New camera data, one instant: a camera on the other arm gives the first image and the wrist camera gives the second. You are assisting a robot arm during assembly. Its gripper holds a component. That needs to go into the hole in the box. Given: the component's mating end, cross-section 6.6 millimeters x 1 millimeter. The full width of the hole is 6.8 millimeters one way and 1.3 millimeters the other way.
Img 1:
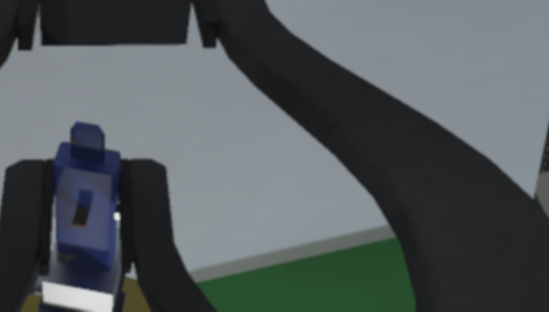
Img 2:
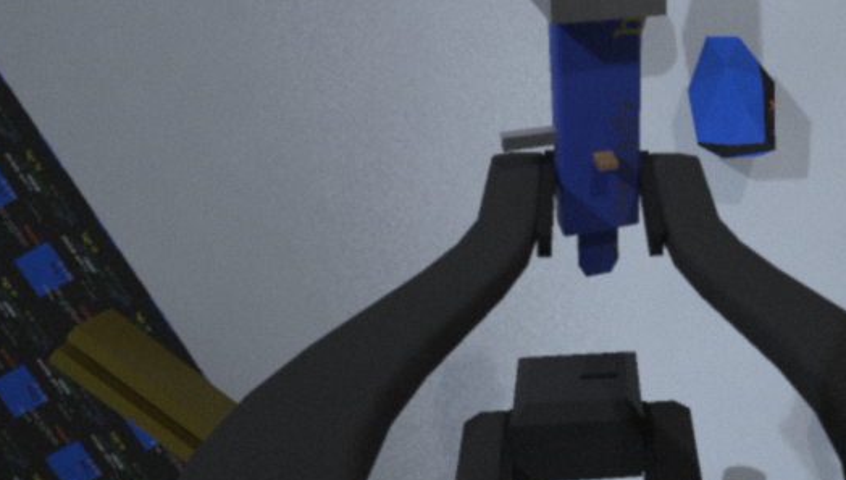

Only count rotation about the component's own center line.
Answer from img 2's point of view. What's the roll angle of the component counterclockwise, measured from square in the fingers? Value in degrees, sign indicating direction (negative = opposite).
14

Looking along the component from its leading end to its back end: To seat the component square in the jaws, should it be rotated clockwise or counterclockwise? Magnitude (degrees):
counterclockwise, 14 degrees

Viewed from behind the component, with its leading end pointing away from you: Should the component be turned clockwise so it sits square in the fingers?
yes

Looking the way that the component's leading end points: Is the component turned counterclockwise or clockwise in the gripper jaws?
counterclockwise
